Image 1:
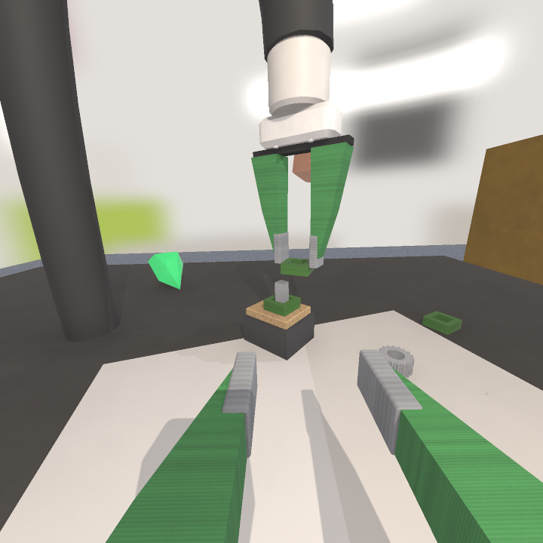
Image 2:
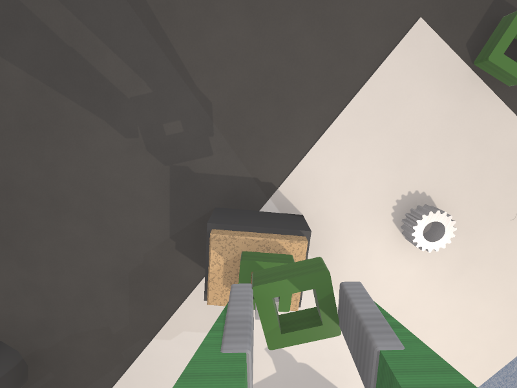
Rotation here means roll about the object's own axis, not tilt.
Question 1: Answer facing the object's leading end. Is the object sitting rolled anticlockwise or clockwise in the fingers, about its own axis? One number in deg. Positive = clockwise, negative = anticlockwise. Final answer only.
12
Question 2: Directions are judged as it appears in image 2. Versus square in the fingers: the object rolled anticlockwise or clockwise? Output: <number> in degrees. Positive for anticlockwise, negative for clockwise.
12
